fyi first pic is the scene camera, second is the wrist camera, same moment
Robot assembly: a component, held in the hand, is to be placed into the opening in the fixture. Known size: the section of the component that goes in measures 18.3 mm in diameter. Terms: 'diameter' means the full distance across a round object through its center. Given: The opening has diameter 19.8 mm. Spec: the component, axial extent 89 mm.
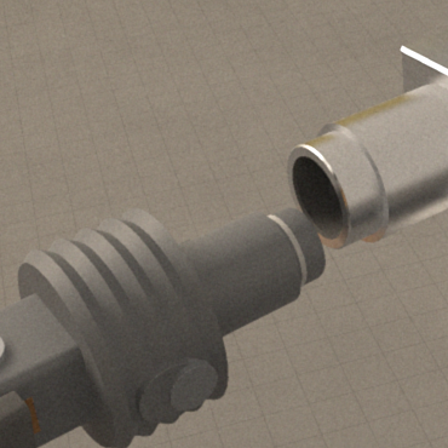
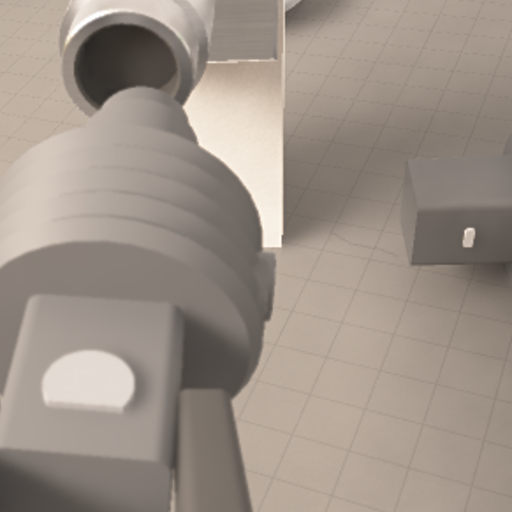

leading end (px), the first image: [303, 242]
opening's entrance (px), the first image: [316, 198]
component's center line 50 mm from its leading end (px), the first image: [112, 333]
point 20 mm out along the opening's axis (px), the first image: [244, 229]
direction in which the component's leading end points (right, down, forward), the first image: [0.78, -0.37, 0.50]
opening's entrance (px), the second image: [126, 73]
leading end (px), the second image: [143, 126]
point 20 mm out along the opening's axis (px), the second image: [112, 129]
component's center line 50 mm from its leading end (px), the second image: [114, 299]
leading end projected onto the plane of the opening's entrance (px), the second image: [147, 107]
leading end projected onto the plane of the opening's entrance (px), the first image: [327, 231]
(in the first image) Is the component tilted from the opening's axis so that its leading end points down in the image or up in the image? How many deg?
up, 1°
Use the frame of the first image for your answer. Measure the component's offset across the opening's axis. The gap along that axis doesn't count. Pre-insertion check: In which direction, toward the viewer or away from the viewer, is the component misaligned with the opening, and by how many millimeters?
Away from the viewer, 2.1 mm
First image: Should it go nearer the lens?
Yes
